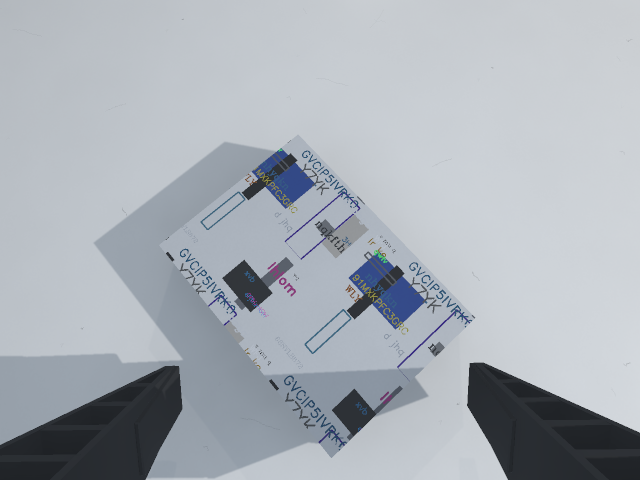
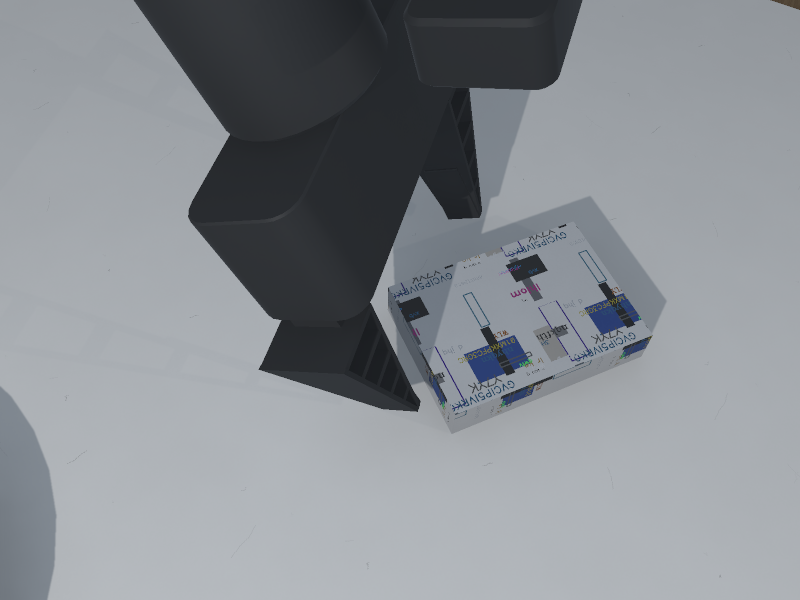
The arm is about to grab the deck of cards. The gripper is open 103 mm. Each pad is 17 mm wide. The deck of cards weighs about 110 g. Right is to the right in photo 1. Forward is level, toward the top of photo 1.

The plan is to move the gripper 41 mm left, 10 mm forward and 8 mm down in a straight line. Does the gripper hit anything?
Yes.
